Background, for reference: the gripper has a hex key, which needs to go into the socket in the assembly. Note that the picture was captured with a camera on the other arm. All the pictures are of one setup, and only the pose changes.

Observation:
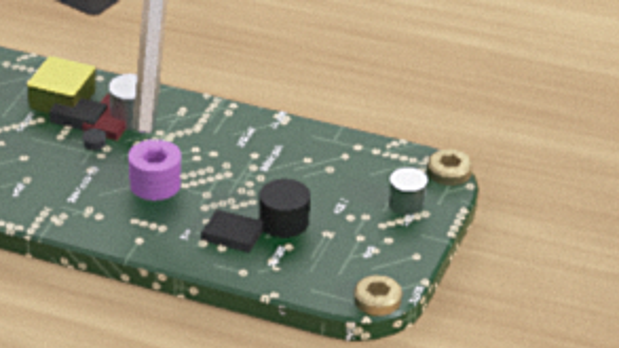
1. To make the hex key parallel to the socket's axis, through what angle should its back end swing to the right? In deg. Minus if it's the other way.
-6

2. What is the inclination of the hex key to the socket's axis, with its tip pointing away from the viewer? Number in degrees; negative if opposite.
-16

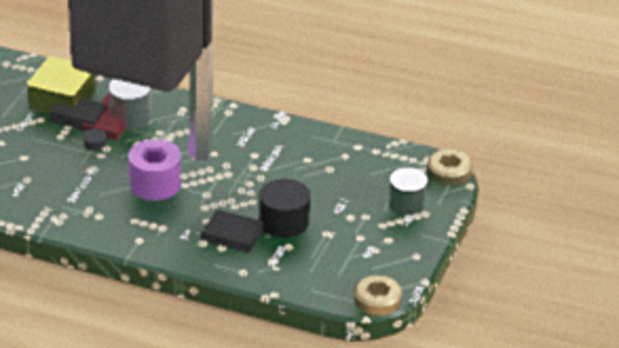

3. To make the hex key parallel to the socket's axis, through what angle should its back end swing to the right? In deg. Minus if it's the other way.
0

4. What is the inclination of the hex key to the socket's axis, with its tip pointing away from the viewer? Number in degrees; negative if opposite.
0

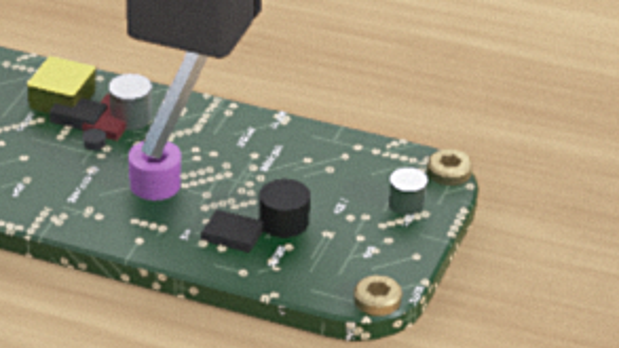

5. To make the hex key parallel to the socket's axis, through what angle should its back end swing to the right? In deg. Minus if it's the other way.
-26

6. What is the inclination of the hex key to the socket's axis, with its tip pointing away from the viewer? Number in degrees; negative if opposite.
-18

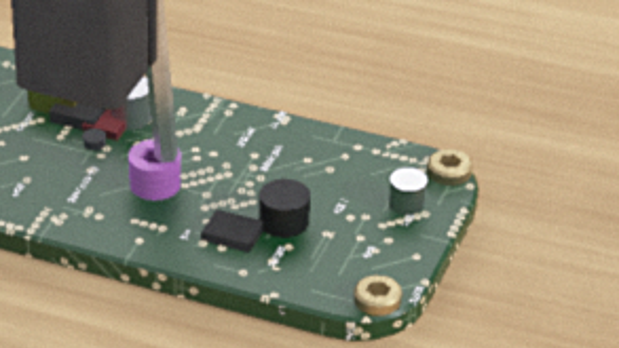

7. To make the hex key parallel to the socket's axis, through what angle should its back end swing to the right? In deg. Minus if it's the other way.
4

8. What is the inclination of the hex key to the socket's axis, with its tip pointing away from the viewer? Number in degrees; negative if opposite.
5

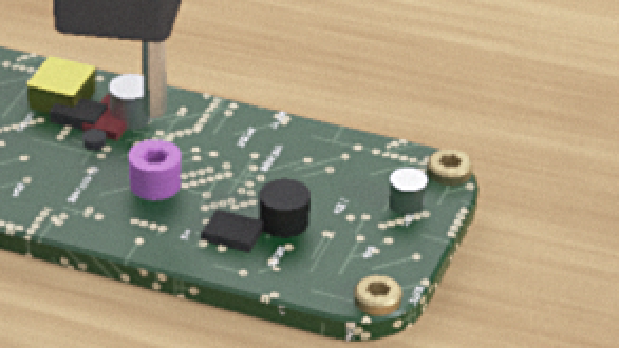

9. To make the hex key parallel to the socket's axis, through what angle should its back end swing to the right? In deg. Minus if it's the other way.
0

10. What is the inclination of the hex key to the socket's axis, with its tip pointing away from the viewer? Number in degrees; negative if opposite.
0

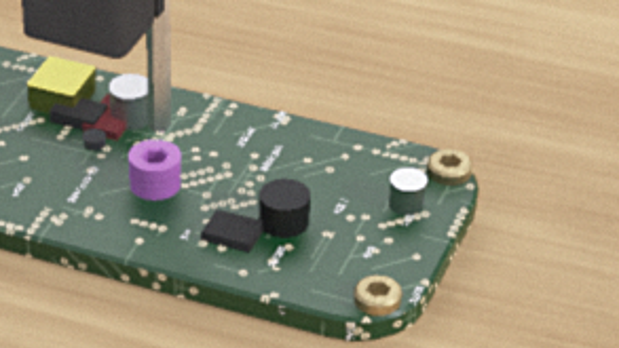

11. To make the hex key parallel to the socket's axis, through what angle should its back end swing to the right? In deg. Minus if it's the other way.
0

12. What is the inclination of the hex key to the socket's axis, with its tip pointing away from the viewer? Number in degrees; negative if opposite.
0

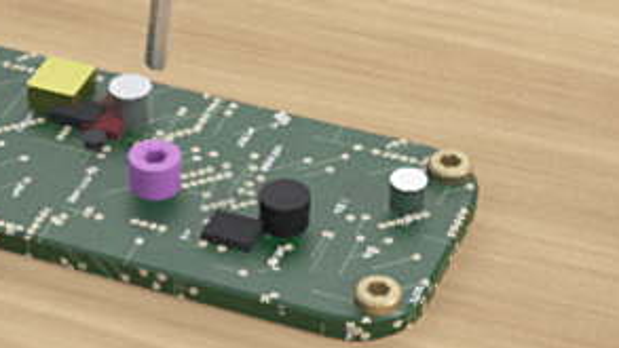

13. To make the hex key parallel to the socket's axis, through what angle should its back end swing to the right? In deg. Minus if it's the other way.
-6

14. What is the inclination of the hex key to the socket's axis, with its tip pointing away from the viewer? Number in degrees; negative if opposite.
2

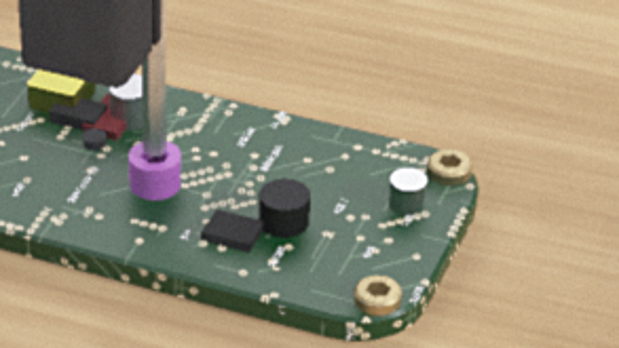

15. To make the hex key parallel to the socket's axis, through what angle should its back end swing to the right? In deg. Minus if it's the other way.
0

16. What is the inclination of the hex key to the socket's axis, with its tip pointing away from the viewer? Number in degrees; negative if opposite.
0
